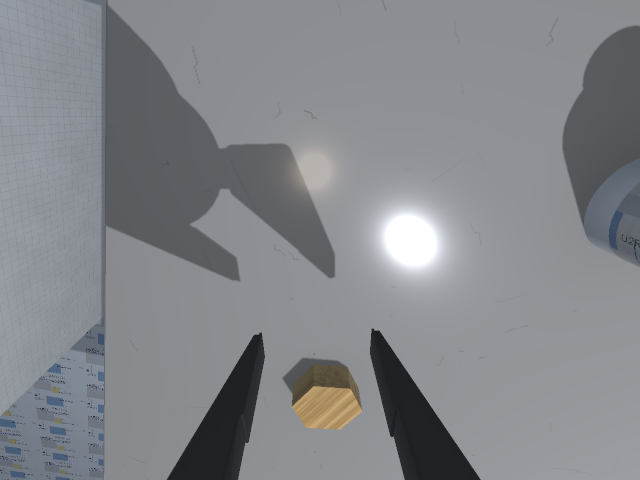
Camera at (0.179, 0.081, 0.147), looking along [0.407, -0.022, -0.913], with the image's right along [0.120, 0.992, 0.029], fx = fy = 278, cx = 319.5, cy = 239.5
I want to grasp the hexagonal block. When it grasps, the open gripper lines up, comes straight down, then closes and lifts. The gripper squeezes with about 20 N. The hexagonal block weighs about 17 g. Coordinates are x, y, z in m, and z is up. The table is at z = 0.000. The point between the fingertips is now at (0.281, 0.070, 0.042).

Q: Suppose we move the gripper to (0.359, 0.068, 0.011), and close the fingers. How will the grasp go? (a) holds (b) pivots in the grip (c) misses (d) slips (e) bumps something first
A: a

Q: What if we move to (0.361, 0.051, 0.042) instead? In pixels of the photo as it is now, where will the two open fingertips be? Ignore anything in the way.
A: (258, 446) and (345, 443)

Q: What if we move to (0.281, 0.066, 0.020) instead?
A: (261, 315) and (355, 312)

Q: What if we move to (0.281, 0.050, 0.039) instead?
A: (224, 344) and (329, 341)

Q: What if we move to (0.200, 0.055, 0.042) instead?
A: (179, 187) and (320, 184)
